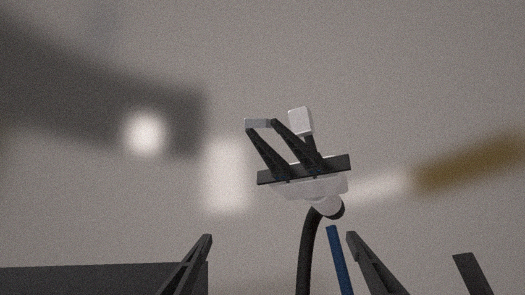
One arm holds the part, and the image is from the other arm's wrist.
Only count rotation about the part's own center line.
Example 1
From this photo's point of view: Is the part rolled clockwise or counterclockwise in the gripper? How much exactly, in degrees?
15° clockwise
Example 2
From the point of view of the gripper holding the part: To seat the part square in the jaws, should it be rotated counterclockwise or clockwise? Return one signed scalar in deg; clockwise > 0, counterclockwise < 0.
15
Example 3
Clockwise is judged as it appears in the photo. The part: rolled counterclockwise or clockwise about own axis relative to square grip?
clockwise
